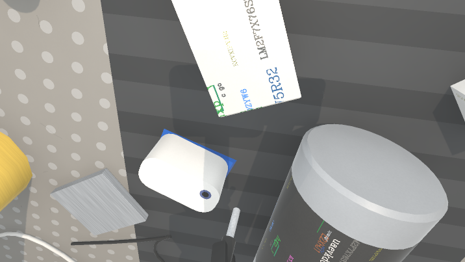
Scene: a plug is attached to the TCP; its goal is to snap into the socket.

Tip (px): (237, 209)
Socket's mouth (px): (205, 194)
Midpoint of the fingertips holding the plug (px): (224, 248)
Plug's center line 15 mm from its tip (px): (230, 234)
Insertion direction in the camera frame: [0.20, -0.45, 0.87]
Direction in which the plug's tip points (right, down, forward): [0.27, -0.56, 0.79]
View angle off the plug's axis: 57 deg
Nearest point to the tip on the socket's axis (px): (203, 199)
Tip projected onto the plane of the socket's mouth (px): (238, 203)
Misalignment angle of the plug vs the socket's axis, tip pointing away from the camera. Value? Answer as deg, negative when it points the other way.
-8
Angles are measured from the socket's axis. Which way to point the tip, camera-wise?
Away from the camera.
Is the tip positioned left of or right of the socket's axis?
Right
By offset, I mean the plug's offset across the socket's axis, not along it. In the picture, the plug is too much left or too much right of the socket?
Too much right
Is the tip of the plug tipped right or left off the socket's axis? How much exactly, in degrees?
Right, 2 deg
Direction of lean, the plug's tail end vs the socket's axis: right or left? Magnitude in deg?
Left, 2 deg
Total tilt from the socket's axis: 9 deg
